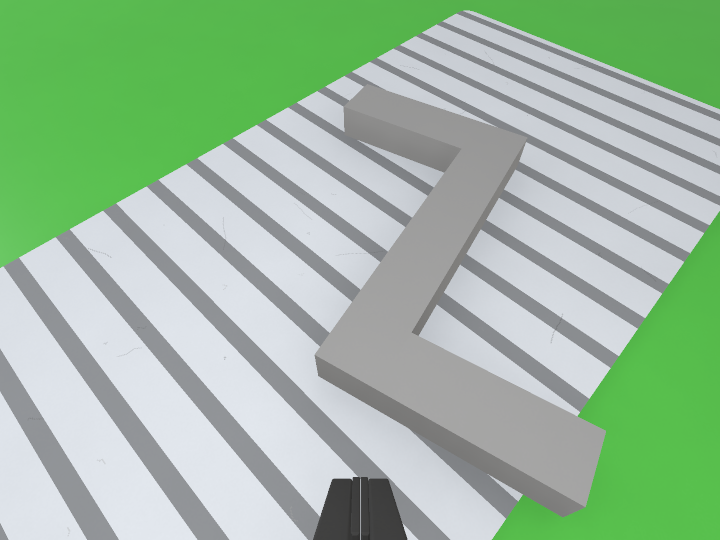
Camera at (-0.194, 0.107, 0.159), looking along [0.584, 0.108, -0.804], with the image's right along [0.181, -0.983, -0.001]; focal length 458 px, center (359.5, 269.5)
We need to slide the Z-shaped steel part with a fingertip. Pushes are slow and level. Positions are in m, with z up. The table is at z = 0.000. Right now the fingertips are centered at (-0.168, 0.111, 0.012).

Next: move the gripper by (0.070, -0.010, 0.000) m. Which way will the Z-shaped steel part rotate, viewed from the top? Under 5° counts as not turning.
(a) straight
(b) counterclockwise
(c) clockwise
a
